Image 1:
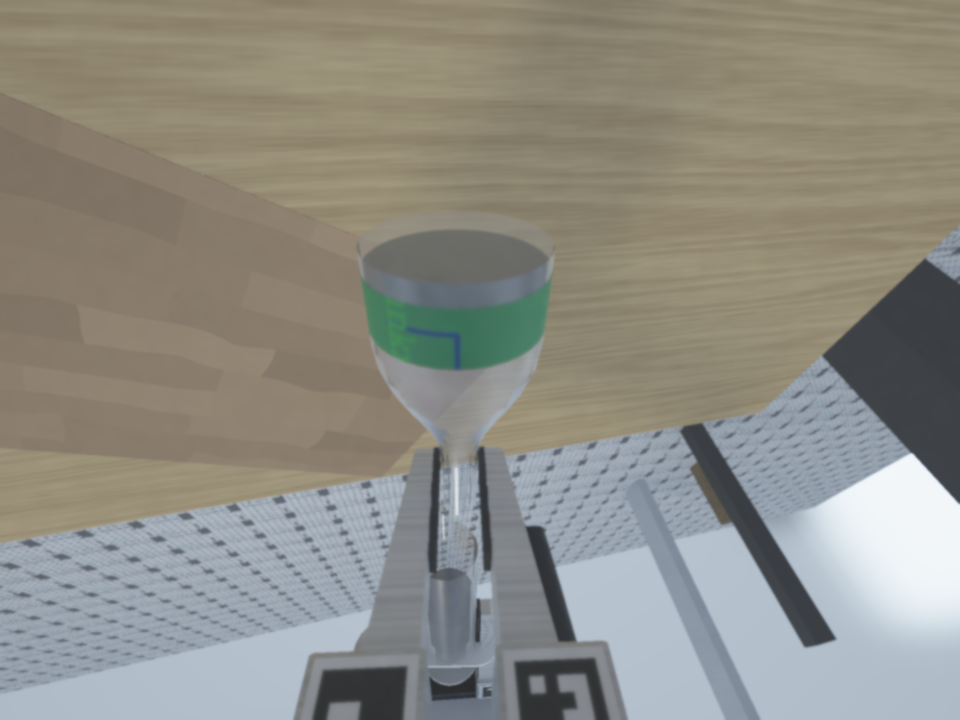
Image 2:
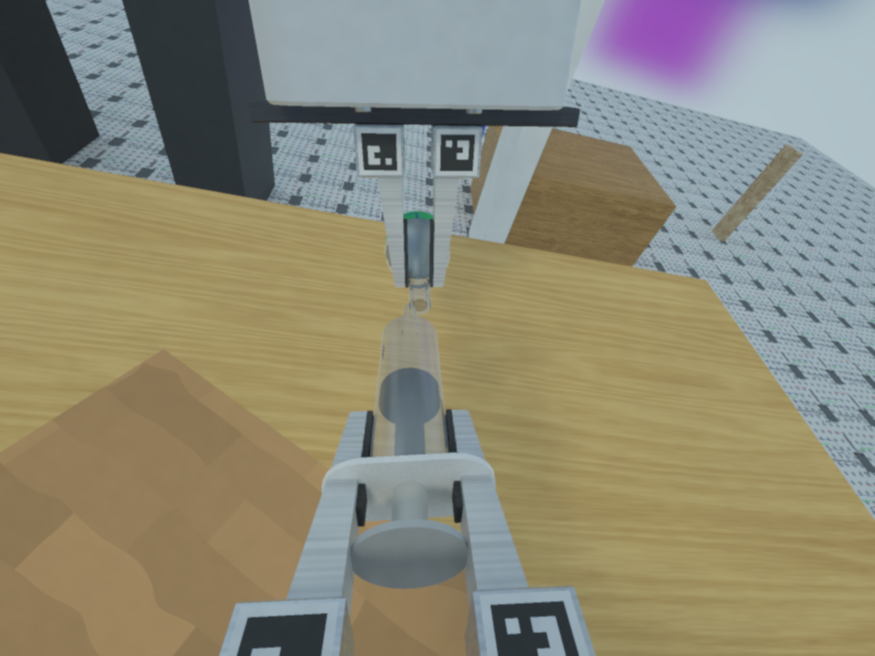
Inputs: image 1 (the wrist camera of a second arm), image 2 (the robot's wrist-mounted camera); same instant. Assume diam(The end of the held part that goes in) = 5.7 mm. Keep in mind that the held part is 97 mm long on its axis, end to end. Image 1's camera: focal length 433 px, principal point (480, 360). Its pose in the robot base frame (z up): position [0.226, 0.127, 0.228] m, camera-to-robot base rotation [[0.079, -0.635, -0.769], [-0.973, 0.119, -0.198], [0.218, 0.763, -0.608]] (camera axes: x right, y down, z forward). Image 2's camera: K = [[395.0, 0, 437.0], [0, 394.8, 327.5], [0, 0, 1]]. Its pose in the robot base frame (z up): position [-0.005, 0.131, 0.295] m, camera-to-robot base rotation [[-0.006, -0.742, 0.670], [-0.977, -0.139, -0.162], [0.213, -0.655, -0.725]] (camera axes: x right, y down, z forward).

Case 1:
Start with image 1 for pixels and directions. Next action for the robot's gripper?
Shift the held part 4 mm right. Then slide it straight in.

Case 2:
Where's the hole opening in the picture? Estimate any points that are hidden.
(459, 500)

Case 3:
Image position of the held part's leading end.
(444, 507)

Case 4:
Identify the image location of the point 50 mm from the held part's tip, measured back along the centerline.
(448, 595)

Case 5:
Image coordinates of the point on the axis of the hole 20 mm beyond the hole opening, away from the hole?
(460, 541)

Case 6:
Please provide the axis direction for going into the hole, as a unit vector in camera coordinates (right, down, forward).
[0.02, -0.81, -0.59]

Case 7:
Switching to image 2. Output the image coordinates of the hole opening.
(420, 305)

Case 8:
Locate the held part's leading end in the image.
(409, 308)

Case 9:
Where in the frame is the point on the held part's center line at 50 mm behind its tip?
(409, 394)

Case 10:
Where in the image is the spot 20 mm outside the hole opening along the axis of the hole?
(421, 332)

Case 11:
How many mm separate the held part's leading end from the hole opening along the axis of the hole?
3 mm

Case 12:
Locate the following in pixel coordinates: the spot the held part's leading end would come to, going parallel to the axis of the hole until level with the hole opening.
(409, 305)

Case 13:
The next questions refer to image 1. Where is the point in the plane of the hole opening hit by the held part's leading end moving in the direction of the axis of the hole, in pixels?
(444, 501)
